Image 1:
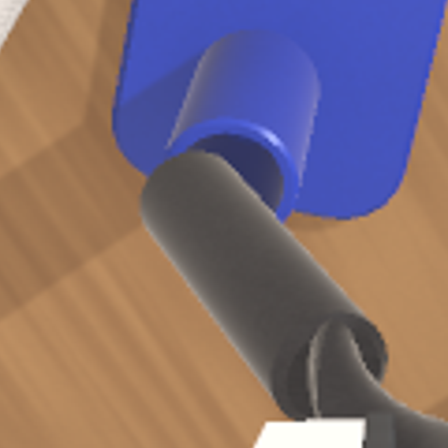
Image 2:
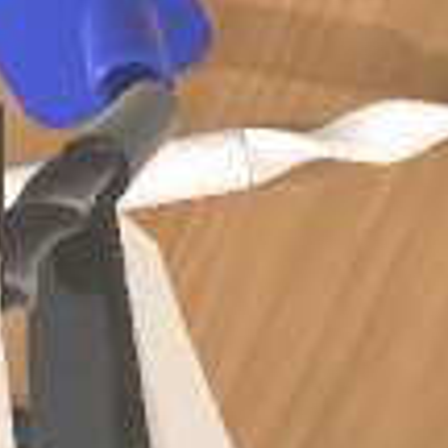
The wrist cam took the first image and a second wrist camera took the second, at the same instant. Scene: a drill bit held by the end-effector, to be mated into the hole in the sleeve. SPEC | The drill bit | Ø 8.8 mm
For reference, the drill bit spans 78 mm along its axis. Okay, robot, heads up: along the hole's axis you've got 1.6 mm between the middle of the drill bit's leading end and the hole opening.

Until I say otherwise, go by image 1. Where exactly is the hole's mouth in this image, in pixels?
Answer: (228, 183)
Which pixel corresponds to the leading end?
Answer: (187, 196)
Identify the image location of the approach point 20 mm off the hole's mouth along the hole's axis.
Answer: (196, 292)
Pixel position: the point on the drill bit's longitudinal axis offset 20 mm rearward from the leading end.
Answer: (264, 289)
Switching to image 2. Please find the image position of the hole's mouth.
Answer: (133, 91)
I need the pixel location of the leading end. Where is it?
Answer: (152, 110)
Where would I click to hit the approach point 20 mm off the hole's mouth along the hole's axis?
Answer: (148, 168)
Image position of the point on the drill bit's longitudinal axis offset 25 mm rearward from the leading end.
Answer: (111, 152)
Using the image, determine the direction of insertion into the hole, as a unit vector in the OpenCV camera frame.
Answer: [-0.02, -0.39, 0.92]
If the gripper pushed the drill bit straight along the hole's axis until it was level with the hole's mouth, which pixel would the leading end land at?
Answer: (150, 104)
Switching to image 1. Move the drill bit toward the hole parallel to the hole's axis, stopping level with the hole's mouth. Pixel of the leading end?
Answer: (190, 188)
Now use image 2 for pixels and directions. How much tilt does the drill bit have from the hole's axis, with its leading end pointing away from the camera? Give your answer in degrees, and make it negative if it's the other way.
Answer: 21
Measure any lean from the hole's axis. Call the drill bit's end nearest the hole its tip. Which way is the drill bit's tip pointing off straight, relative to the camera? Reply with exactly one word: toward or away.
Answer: away
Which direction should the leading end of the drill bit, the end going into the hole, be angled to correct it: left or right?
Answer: left
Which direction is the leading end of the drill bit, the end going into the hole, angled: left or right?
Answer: right
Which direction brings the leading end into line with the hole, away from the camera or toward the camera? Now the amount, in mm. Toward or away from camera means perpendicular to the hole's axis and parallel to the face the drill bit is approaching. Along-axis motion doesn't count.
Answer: 2.6 mm toward
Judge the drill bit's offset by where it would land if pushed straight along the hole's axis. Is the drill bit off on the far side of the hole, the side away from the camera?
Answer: Yes
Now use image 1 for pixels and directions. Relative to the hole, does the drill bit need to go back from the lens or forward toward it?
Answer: Forward toward the lens, 1.5 mm.
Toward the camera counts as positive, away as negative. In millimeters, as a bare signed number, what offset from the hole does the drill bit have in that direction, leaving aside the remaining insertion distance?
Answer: -1.5
